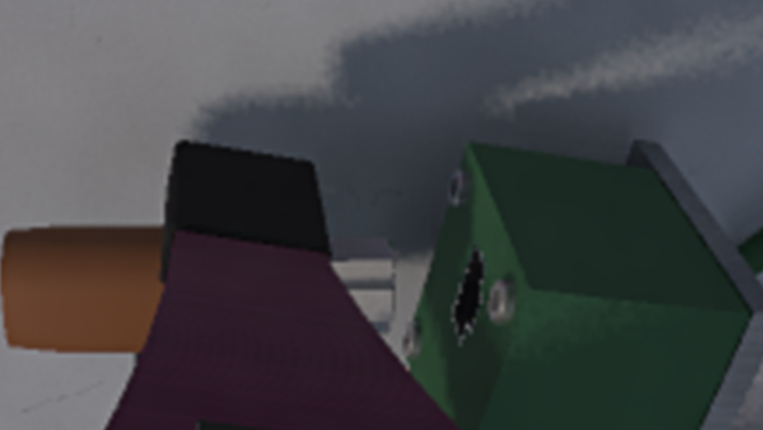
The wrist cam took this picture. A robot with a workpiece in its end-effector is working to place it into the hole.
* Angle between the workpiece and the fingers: 90°
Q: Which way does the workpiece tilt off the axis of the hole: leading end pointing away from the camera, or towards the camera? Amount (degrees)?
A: 5° towards
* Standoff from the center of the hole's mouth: 11.7 mm
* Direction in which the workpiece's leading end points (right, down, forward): [1.00, -0.01, 0.02]
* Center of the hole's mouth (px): (468, 292)
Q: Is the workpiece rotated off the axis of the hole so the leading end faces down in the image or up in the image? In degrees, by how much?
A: 10° up
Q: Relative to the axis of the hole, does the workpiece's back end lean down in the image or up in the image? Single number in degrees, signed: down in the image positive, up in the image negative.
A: +10
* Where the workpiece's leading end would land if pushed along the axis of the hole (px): (470, 295)
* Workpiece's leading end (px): (389, 284)
